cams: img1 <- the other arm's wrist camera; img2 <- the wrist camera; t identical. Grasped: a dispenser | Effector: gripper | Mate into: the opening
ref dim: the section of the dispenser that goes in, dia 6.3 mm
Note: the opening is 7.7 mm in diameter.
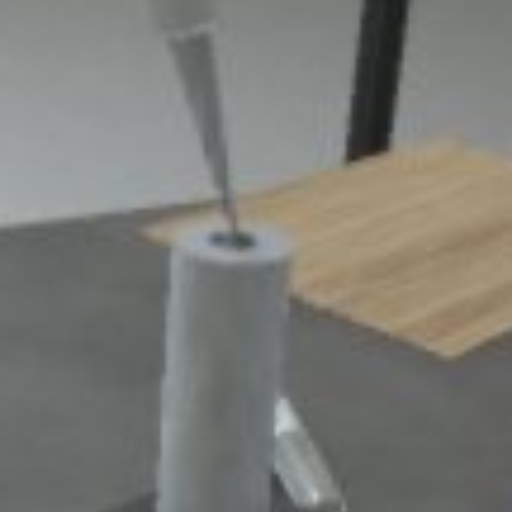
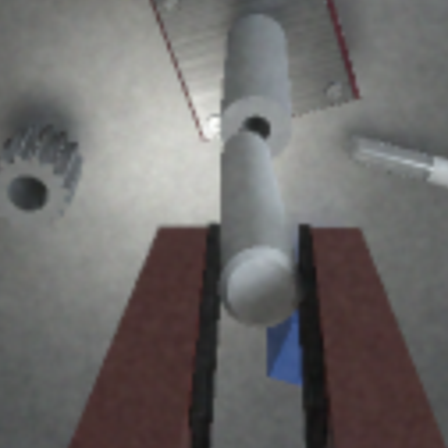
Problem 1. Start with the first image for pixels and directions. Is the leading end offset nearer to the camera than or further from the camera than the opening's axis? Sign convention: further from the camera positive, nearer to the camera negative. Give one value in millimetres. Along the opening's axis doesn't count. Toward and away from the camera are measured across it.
-4

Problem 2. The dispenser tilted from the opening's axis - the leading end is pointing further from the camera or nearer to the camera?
Further

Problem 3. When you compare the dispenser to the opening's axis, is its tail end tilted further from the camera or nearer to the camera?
Nearer

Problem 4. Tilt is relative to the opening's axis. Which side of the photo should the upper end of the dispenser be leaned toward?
The right.

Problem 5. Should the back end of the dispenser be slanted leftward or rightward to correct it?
It should be slanted rightward.
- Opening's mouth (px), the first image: (233, 240)
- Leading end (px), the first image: (234, 231)
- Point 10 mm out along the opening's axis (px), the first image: (238, 176)
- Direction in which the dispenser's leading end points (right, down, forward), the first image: [0.21, 0.74, 0.64]
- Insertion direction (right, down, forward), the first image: [-0.08, 0.82, 0.56]
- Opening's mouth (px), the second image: (255, 129)
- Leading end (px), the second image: (242, 127)
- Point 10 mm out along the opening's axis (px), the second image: (255, 149)
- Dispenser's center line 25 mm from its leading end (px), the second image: (244, 148)
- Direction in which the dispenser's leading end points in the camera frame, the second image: [-0.02, -0.09, 1.00]
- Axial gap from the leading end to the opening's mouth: 3 mm
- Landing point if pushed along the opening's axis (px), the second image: (242, 122)
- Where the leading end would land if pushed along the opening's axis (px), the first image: (232, 250)

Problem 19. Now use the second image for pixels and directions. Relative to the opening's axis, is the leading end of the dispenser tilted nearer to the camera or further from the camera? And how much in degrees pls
Further, 18°
